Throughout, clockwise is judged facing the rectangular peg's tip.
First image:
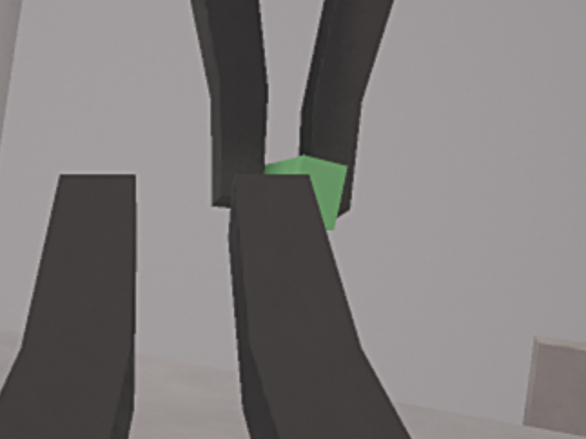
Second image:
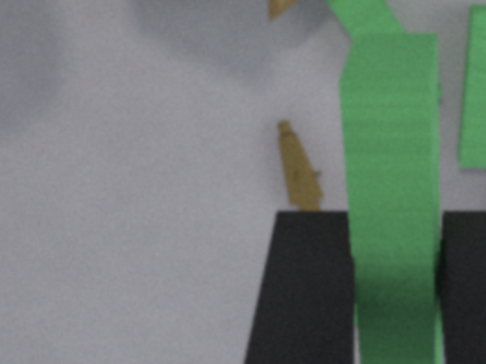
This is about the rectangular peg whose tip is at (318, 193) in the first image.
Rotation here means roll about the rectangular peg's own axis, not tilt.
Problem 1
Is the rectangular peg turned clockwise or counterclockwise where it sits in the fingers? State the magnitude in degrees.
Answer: 7° clockwise
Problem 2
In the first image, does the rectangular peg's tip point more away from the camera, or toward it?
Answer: toward
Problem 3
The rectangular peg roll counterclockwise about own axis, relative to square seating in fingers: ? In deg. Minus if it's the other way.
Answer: -7
